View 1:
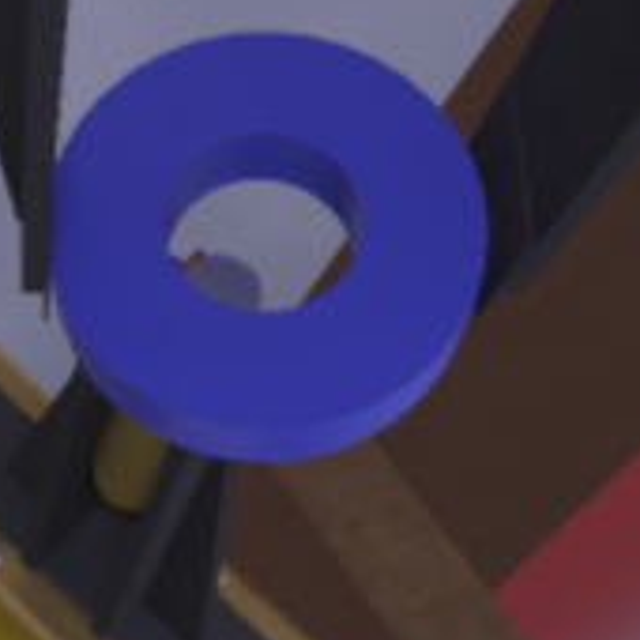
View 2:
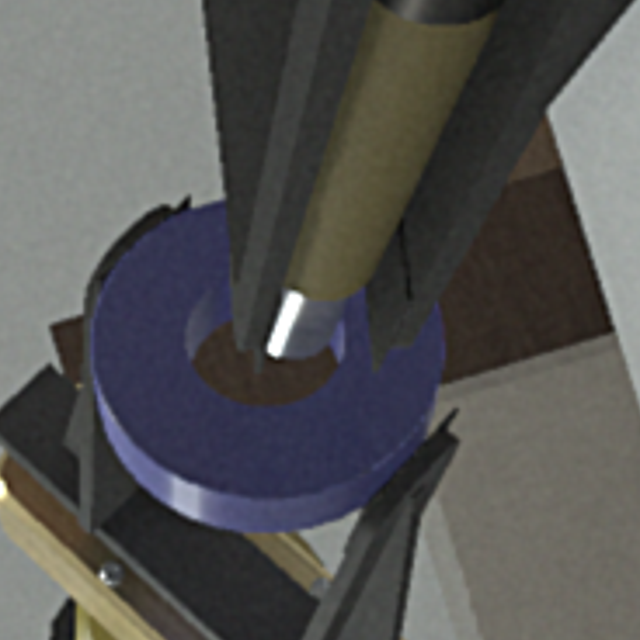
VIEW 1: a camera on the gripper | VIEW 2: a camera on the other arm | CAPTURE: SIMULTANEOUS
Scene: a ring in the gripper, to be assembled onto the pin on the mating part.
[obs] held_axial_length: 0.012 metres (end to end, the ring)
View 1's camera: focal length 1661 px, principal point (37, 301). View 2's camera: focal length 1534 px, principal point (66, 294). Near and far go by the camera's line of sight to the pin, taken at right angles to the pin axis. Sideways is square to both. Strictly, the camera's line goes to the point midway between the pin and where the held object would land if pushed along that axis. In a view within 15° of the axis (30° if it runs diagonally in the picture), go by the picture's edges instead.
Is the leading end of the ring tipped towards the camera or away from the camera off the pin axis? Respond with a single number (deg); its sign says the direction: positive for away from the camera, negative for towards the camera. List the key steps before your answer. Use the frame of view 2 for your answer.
Leading end at (264, 336)
10 mm back along its center line: (264, 370)
If it were straight, that would be at (255, 364)
The difference has a component of 3.1 px towards the camera
At about 6.31 px/mm, that's 3.1 / 6.31 = 0.5 mm
Its rear end leans asin(0.5 / 10) = 3° that way, so its leading end points away from the camera
Answer: 3

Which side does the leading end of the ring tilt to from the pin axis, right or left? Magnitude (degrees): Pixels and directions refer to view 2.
9° left

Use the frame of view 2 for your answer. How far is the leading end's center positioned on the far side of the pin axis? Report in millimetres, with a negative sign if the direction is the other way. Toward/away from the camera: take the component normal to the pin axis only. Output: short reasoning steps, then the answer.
View 2: leading end at (264, 336), pin at (291, 320)
View 1: leading end at (259, 263), pin at (220, 293)
Let g be the gap along the axis, d the offset away from view 2's camera, and s the offset to the right in view 2
s ≈ -2.6 mm
In view 2 it looks 3.5 mm out along the axis: 0.44 g - 0.9 d - 0.01 s = 3.5
In view 1 it looks 5.2 mm out along the axis: 0.42 g + 0.91 d - 0.07 s = 5.2
Solving: g = 9.9 mm, d = 1.0 mm
Answer: 1.0
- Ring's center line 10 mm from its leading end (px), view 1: (262, 227)
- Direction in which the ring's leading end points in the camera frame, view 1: [0.09, 0.39, 0.92]
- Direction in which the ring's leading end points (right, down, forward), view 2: [-0.11, -0.51, -0.85]
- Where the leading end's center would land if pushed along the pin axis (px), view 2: (275, 307)
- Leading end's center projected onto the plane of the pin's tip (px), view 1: (242, 295)
